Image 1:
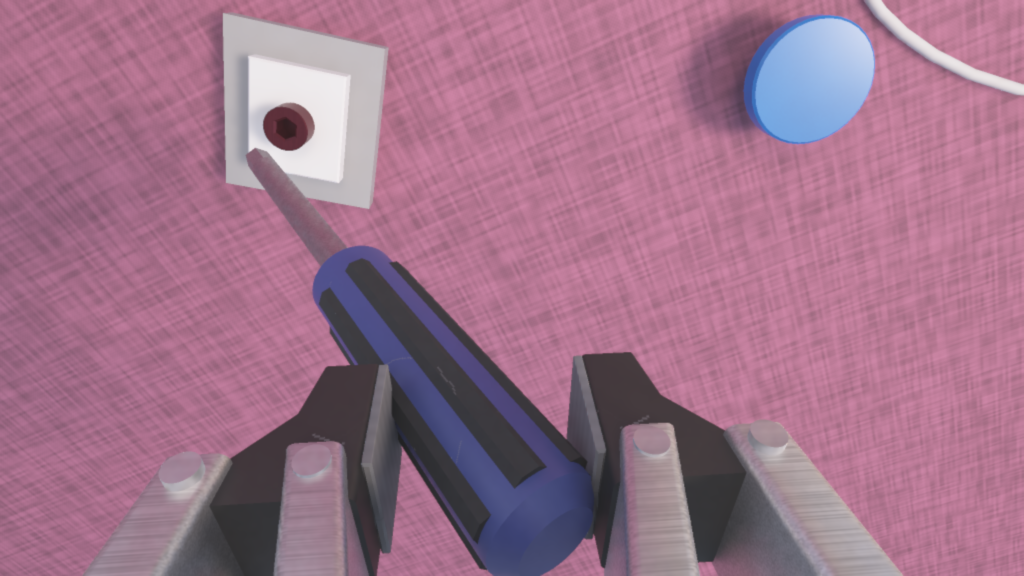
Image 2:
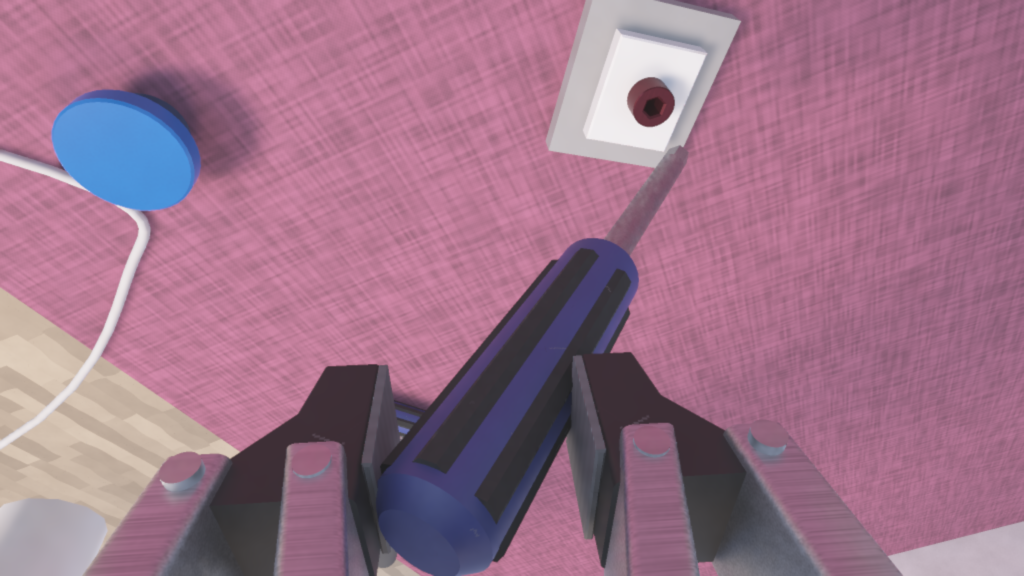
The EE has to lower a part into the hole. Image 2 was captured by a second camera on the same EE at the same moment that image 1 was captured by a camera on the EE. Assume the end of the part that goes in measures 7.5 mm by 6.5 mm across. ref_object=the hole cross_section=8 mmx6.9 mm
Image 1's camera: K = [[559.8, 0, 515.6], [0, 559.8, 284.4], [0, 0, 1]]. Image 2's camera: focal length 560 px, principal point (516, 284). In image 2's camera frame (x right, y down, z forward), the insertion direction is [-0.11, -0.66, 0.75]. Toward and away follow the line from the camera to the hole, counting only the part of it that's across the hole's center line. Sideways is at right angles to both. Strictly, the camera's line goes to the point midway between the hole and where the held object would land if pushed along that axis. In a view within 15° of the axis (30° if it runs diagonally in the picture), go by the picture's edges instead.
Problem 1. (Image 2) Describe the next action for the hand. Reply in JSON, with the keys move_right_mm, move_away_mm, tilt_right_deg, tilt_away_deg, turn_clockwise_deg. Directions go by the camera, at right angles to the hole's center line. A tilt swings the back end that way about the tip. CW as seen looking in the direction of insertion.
{"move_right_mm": 2.4, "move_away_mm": 3.0, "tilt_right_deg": 19, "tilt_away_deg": 27, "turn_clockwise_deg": 12}
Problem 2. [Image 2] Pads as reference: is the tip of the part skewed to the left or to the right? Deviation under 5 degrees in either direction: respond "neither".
right
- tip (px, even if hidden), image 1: (257, 158)
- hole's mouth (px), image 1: (285, 129)
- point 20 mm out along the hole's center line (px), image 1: (266, 141)
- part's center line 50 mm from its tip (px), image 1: (307, 222)
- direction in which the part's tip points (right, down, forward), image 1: [-0.57, -0.48, 0.67]
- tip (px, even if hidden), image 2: (678, 155)
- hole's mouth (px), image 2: (654, 107)
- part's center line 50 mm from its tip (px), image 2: (638, 215)
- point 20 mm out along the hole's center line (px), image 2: (670, 131)
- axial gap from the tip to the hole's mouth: 39.3 mm
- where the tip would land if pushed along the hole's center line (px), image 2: (645, 106)
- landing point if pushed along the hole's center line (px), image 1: (295, 131)
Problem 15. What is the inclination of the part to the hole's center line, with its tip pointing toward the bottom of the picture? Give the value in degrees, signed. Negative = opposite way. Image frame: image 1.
-6.7
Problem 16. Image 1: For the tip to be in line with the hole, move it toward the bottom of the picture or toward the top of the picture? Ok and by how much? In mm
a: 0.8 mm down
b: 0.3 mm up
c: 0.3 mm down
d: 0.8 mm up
d
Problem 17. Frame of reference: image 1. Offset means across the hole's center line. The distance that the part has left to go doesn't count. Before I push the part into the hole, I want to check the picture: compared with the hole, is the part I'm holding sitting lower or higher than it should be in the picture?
lower
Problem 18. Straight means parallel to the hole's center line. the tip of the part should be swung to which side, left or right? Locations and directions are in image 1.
right
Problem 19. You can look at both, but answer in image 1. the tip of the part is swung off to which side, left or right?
left
